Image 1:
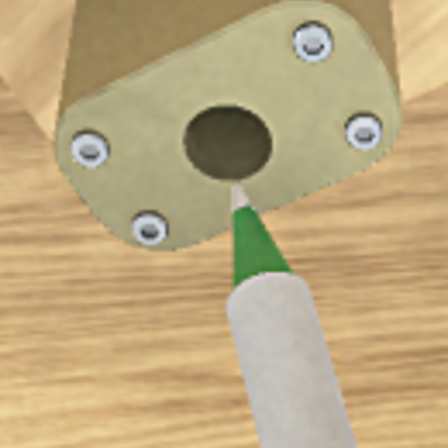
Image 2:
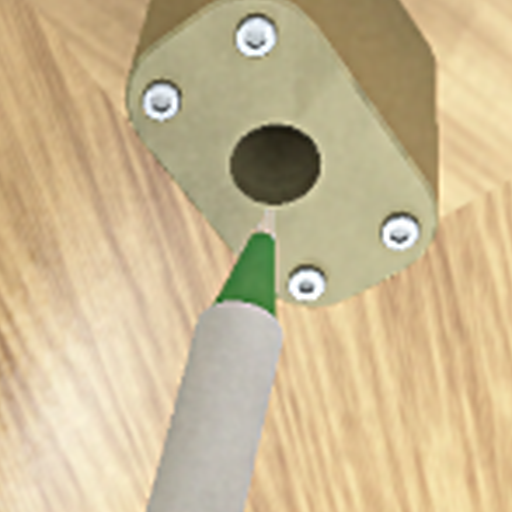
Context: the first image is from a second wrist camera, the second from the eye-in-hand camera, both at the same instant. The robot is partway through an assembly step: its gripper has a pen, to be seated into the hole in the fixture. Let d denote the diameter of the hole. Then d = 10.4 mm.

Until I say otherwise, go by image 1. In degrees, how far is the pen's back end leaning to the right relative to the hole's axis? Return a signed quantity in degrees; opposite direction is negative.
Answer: 12

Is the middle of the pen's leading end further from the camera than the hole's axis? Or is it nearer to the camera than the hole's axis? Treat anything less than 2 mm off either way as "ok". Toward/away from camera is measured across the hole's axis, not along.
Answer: ok

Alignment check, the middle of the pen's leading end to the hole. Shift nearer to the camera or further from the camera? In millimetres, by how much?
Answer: 0.2 mm nearer

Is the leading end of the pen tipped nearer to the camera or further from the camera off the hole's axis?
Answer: nearer

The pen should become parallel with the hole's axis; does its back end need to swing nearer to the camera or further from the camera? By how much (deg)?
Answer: 7 degrees nearer
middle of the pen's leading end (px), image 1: (237, 187)
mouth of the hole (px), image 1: (227, 143)
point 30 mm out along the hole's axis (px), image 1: (222, 311)
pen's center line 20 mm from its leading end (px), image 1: (272, 316)
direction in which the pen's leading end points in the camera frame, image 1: [-0.24, -0.82, 0.52]
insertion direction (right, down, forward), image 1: [-0.05, -0.76, 0.65]
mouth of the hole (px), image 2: (275, 165)
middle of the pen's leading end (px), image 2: (269, 212)
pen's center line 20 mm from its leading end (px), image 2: (235, 346)
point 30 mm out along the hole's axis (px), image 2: (255, 317)
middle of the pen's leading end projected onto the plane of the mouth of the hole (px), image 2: (274, 174)
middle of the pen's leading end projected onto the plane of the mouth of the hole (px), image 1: (237, 145)
